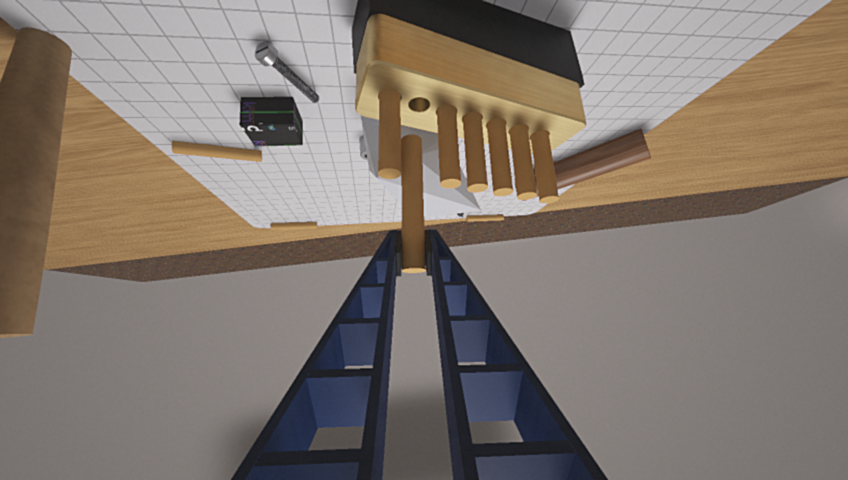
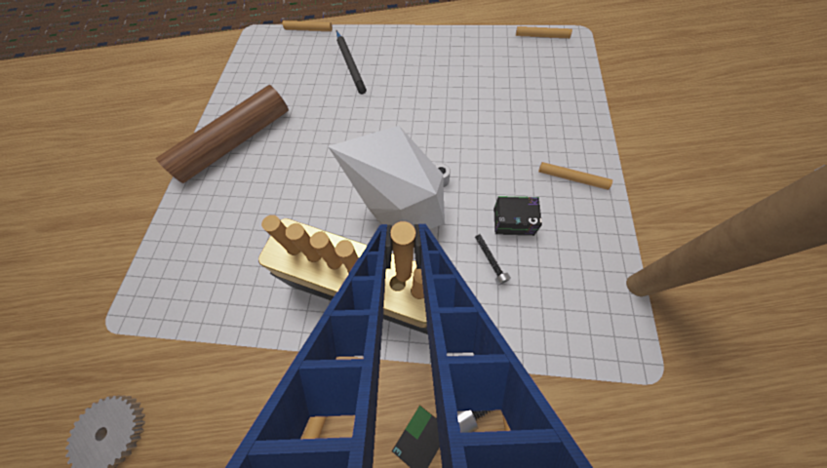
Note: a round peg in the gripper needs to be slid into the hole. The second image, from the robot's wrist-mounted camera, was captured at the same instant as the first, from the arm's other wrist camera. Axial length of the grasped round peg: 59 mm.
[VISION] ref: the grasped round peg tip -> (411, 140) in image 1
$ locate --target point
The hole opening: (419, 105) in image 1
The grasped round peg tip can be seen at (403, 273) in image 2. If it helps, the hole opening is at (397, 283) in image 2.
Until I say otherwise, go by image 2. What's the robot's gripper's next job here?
Shift the round peg 0.4 cm to the left and 0.1 cm toward the bottom of the picture. Then guide it straight in.
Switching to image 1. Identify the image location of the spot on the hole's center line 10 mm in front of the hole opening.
(419, 123)
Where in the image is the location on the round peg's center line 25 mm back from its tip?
(412, 191)
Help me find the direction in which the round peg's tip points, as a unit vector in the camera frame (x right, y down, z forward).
[-0.03, -0.96, 0.28]
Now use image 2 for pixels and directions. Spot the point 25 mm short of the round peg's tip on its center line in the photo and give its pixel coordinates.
(403, 259)
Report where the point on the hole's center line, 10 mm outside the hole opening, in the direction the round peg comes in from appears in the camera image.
(397, 279)
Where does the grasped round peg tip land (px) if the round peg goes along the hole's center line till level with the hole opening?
(403, 281)
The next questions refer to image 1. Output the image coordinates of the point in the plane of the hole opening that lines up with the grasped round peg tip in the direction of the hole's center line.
(410, 106)
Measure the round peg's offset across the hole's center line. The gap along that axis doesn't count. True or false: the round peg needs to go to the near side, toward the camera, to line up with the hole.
True
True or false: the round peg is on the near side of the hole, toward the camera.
False
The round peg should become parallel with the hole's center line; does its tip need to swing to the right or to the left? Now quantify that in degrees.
0.0°
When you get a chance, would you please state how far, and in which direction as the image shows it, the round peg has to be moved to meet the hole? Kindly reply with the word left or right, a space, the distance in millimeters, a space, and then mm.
right 4 mm
